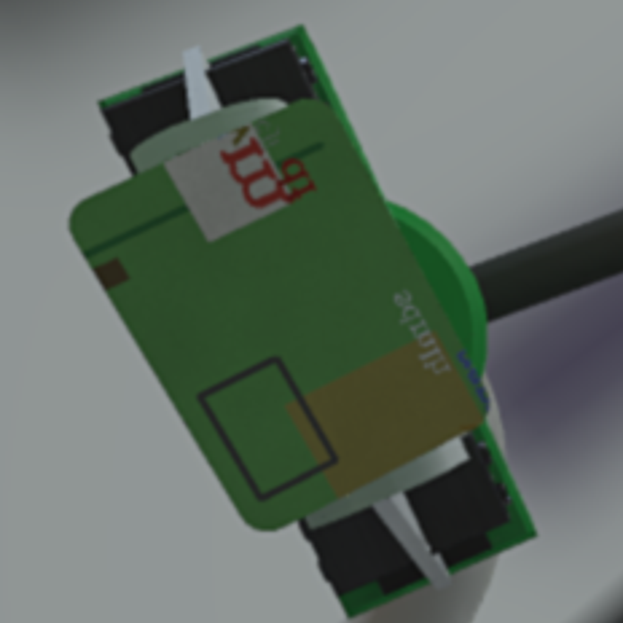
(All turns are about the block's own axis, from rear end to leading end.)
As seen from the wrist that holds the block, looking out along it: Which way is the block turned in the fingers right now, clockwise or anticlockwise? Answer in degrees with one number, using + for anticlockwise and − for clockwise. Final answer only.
-4.4
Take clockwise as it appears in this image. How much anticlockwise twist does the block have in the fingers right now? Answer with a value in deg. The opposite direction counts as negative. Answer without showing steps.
4.4
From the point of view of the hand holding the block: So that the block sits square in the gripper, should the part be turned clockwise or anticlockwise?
anticlockwise
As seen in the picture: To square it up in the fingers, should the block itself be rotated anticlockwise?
no
